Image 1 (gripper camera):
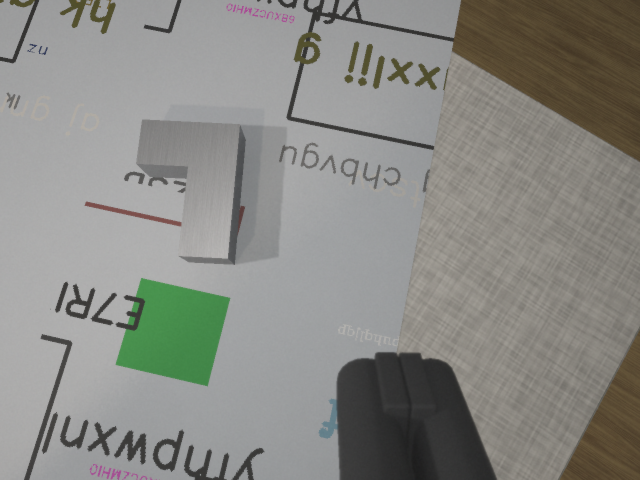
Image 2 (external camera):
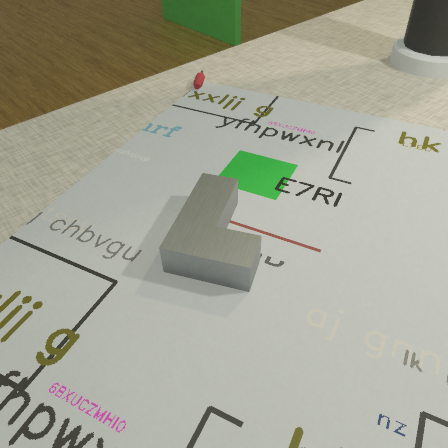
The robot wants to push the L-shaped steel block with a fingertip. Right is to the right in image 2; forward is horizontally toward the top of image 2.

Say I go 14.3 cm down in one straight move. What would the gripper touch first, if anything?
Nothing
